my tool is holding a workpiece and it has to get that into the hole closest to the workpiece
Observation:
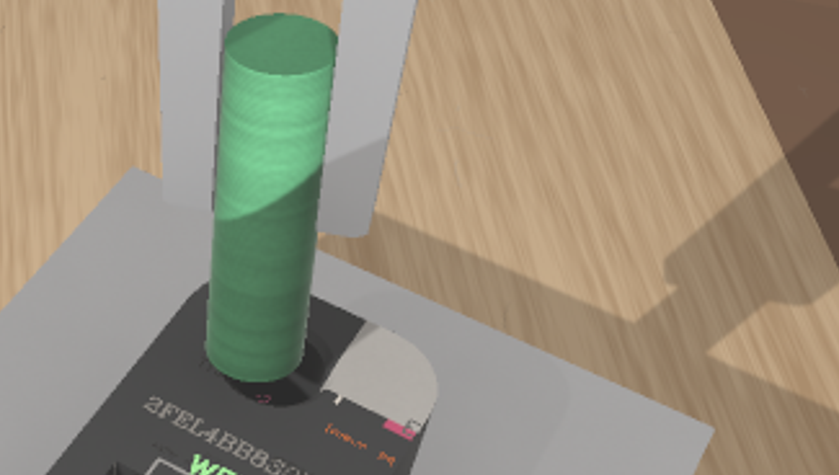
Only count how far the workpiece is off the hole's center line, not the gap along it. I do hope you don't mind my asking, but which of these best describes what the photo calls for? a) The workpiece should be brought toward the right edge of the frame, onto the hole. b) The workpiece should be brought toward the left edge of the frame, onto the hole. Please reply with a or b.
a

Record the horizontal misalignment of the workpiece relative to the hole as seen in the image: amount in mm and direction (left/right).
3.4 mm left

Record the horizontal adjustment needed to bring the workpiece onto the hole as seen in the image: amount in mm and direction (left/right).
3.4 mm right

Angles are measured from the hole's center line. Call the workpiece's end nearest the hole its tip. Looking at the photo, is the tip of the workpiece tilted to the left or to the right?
To the right.

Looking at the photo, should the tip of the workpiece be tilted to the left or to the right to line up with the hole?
To the left.

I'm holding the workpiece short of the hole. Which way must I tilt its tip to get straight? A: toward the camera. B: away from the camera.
B

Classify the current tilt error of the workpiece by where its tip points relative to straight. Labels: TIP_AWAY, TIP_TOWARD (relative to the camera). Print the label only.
TIP_TOWARD

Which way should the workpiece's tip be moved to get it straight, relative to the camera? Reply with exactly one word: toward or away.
away
